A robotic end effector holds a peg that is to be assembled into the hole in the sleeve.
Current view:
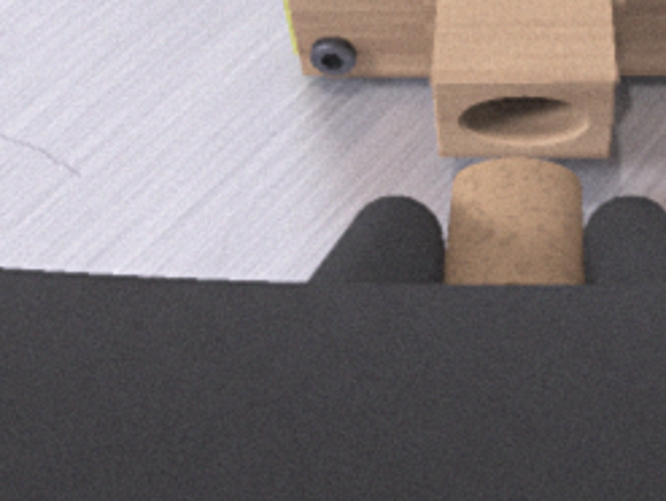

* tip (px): [517, 186]
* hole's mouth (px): [524, 121]
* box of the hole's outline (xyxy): [462, 98, 586, 143]
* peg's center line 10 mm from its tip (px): [515, 239]
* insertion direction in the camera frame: [0.01, -0.70, 0.72]
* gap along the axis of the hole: 10.3 mm
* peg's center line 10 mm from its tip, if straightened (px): [516, 257]
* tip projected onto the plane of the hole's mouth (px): [517, 120]
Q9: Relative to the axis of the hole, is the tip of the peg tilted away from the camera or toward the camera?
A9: away
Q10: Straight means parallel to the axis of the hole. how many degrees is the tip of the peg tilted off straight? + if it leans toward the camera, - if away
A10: -16.8°
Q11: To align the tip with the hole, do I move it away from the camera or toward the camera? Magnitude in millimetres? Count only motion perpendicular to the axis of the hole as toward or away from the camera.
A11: away, 0.4 mm
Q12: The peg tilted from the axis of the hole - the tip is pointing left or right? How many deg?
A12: right, 0.8 degrees
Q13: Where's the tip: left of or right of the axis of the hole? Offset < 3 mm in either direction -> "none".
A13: none
